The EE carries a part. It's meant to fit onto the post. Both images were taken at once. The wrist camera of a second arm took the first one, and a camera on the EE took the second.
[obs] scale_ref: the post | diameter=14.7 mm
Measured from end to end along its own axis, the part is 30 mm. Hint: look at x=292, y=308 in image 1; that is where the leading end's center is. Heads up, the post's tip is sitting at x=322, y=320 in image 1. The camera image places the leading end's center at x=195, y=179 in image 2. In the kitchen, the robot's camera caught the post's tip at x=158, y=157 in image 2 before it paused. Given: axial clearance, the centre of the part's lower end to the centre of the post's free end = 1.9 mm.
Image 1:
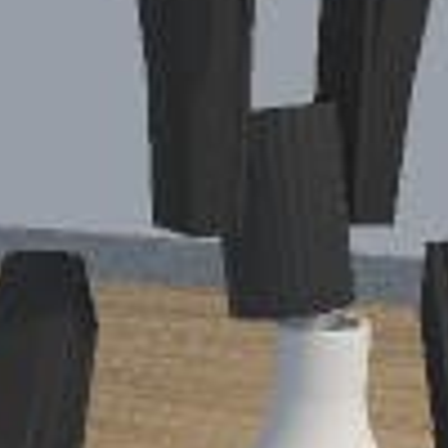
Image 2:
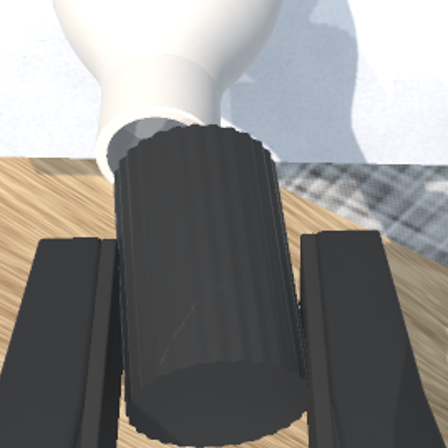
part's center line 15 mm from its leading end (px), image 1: x=281, y=209
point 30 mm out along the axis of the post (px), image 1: x=334, y=122
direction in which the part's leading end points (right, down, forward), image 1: [0.11, 0.98, 0.14]
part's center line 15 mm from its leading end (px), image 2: x=206, y=285
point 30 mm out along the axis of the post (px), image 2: x=146, y=357
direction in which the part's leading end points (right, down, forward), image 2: [-0.10, -0.83, 0.55]
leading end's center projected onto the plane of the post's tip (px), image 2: x=195, y=168
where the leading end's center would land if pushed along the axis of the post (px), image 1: x=292, y=320

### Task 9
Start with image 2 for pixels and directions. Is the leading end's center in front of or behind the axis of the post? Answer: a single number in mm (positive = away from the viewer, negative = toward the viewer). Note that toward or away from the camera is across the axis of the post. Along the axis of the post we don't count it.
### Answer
1

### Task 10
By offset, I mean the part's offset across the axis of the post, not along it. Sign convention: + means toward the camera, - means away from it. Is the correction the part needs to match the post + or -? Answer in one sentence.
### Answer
The correction is +.

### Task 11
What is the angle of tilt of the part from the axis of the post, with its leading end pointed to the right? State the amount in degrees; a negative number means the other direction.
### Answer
-6

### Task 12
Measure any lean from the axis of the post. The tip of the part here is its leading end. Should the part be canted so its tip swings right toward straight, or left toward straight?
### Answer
Right

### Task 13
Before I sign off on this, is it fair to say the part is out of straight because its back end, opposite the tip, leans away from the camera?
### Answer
Yes
